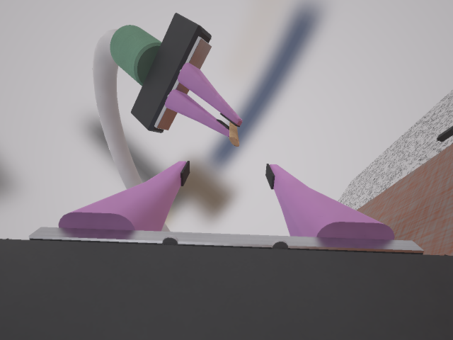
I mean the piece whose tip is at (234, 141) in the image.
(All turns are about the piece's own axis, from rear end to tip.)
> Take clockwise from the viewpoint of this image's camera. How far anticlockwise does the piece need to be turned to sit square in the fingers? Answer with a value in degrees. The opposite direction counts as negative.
16
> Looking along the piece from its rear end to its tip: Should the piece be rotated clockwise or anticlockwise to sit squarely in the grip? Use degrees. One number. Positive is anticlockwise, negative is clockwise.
-16
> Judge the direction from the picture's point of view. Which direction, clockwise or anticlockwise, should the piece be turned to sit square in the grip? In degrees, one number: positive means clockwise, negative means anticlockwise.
-16
